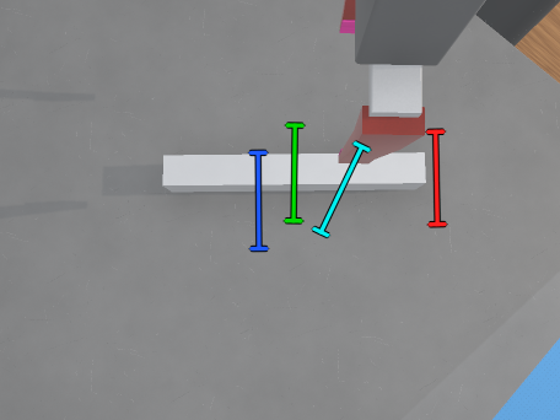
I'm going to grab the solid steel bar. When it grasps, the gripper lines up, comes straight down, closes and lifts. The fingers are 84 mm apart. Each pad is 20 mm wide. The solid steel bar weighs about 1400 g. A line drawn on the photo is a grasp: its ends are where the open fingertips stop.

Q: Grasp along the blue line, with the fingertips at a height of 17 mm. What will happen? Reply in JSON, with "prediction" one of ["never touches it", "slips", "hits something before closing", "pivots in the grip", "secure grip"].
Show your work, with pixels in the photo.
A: Open fingertips: [258, 152] and [259, 248]
Way in: clear.
The fingers overlap it by 14 mm from their tips.
Width at the pads: 28 mm
Once gripped, the pads press on it about 10° from head-on.
Weight: about 1400 g
Center of mass: [293, 173], 31 mm horizontally from the middle of where it's gripped
That's more twist than the pads can resist.
Answer: {"prediction": "pivots in the grip"}
